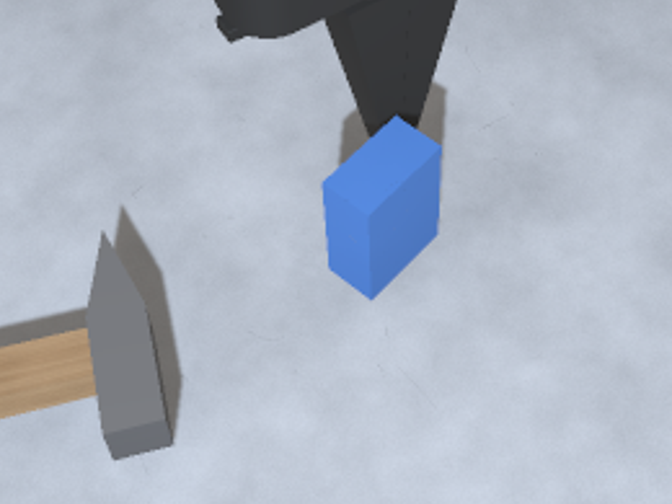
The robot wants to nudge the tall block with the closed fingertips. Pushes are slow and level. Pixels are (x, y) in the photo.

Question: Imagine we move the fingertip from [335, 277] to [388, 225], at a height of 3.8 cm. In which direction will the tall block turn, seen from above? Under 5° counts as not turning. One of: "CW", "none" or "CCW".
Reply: CCW
